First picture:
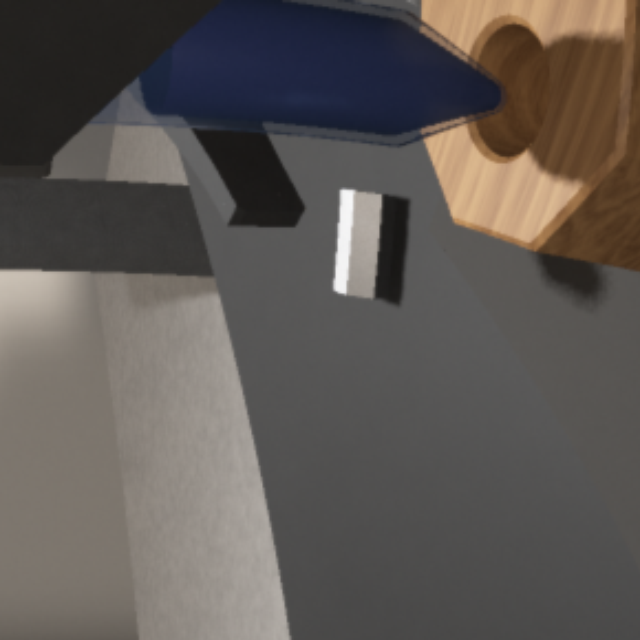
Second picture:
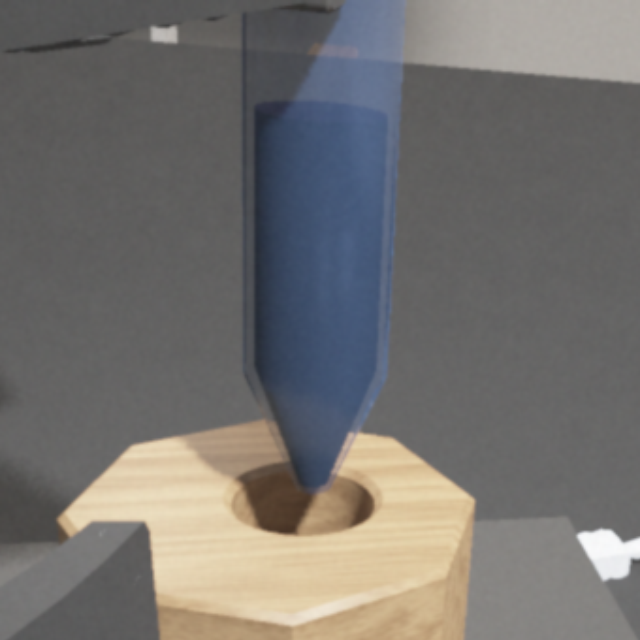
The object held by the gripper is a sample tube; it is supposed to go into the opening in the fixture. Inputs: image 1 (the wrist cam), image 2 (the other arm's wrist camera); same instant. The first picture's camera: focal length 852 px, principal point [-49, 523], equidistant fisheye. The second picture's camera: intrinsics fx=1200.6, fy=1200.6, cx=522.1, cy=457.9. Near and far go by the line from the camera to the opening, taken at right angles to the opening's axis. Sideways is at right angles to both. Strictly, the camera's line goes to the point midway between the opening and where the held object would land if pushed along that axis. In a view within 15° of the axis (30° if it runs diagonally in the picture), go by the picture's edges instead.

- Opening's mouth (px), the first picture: [503, 88]
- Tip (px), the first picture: [496, 96]
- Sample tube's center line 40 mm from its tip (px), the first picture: [232, 57]
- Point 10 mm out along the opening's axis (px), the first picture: [445, 74]
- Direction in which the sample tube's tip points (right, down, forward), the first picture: [1.00, -0.04, 0.02]
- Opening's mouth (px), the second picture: [303, 496]
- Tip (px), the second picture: [312, 486]
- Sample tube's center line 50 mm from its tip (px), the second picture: [321, 110]
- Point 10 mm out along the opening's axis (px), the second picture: [304, 429]
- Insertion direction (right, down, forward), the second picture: [-0.09, 0.89, 0.44]
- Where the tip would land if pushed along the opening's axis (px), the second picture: [312, 493]
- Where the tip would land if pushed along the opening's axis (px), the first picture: [503, 98]
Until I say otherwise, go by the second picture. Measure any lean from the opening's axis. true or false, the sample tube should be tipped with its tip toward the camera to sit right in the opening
false
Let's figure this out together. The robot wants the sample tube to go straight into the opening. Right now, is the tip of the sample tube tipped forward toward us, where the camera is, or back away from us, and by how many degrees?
Forward toward us, 2 degrees.
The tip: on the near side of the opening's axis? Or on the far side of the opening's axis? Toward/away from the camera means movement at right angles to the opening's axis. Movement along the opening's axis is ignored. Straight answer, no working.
Far side
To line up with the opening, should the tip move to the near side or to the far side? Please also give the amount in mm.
Near side, 0.7 mm
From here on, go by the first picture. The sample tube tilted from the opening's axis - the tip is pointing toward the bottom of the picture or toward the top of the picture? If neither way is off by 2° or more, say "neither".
neither
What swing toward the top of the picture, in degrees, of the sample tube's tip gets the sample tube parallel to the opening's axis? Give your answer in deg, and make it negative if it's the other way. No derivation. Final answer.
-1
